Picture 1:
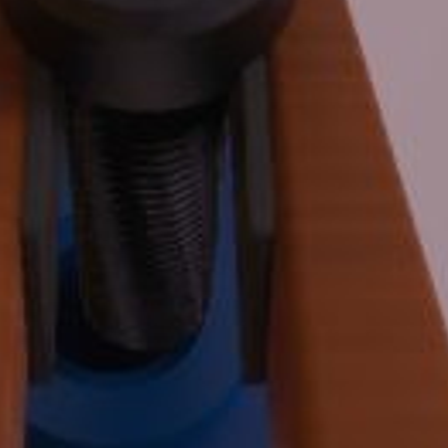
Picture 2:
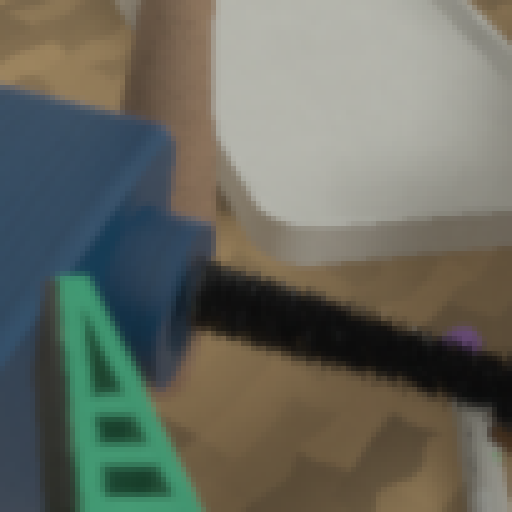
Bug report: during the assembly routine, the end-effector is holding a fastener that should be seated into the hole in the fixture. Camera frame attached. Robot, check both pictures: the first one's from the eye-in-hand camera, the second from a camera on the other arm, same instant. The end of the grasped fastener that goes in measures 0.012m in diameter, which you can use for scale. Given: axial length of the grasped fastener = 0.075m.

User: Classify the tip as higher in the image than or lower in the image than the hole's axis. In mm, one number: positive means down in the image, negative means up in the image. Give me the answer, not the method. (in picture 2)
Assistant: -2.5
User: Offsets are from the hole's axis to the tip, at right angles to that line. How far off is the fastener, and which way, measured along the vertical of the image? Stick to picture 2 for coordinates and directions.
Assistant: 2.5 mm toward the top
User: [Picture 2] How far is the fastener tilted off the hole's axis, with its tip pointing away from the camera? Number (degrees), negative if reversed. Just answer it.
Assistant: -1
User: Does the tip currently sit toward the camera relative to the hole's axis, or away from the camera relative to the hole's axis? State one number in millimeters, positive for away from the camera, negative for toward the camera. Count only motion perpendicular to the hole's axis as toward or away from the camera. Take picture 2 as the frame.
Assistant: -2.0
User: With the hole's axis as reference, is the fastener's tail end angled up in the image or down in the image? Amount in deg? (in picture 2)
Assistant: 0°
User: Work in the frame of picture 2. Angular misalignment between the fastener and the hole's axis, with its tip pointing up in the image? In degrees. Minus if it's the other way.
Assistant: 0
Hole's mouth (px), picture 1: (111, 295)
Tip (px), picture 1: (146, 289)
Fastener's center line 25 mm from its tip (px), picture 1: (146, 192)
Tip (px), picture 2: (198, 293)
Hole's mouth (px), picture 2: (186, 306)
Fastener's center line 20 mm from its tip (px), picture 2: (323, 331)
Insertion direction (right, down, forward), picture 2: [-0.90, -0.30, 0.31]
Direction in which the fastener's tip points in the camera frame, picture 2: [-0.91, -0.29, 0.30]
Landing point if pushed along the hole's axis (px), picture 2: (188, 290)
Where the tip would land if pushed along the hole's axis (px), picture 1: (146, 295)
